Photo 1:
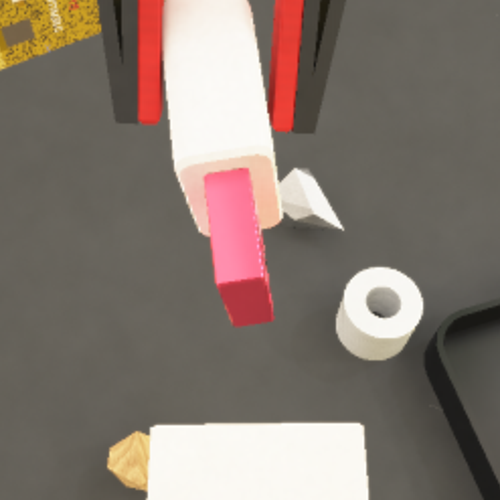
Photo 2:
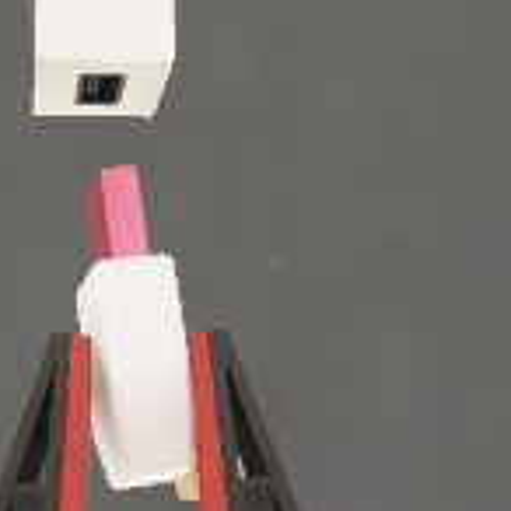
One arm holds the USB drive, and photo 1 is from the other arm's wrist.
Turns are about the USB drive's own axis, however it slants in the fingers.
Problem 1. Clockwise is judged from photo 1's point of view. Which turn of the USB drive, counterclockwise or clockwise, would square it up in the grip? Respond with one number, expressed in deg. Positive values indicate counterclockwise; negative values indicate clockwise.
-11
